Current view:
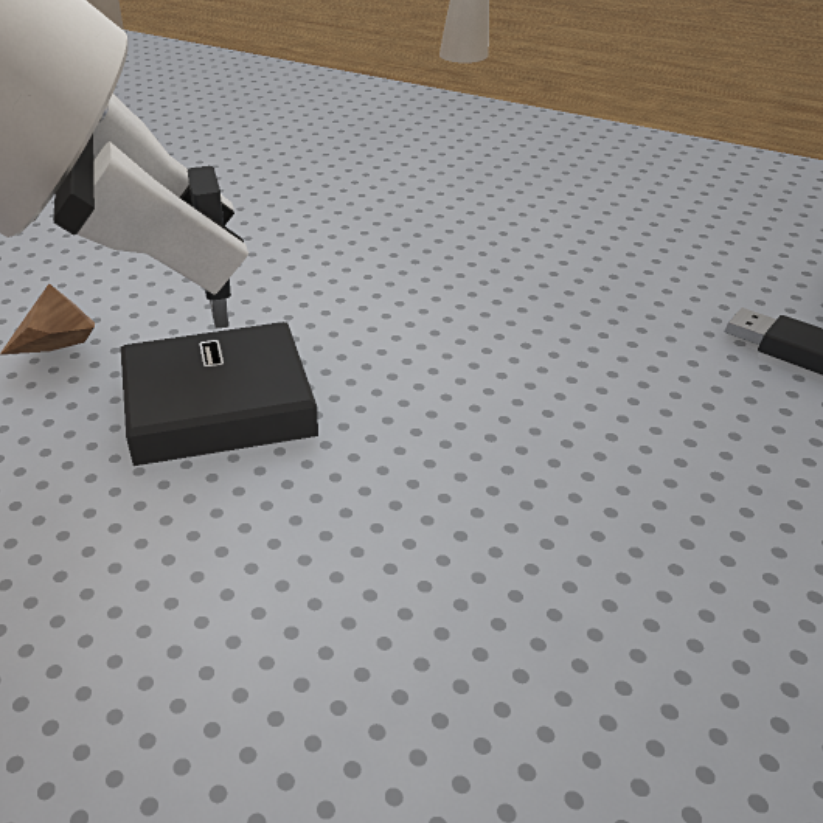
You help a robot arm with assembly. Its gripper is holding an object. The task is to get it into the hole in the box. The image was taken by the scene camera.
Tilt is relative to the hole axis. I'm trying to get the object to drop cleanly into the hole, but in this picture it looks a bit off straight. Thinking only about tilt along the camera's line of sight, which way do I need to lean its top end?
Away from the camera
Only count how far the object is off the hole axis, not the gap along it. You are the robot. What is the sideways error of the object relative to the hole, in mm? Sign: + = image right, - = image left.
+4.1 mm
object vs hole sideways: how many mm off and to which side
4.1 mm, right
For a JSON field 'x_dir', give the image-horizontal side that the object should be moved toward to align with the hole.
left
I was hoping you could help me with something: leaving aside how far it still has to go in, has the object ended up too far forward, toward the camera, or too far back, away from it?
back
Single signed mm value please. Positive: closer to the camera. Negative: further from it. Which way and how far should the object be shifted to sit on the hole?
6.4
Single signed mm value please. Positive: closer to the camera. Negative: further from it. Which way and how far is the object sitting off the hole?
-6.4
